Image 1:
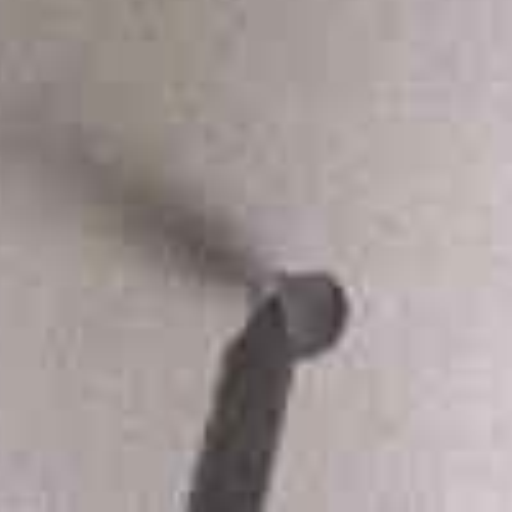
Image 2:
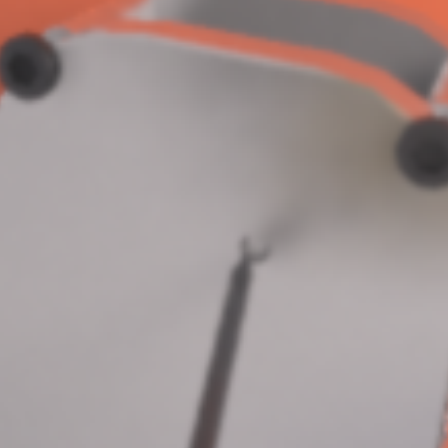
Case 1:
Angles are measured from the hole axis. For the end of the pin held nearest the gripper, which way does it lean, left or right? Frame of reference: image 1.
left
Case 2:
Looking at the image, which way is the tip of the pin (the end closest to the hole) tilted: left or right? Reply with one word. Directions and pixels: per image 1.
right
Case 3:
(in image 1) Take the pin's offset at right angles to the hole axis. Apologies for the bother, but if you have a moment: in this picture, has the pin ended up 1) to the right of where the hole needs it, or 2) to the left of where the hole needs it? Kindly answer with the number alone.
2
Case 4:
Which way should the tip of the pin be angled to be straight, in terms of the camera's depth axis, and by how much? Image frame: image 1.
Away from the camera, 11°
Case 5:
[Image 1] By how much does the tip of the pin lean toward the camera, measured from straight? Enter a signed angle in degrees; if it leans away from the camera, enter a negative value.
11°
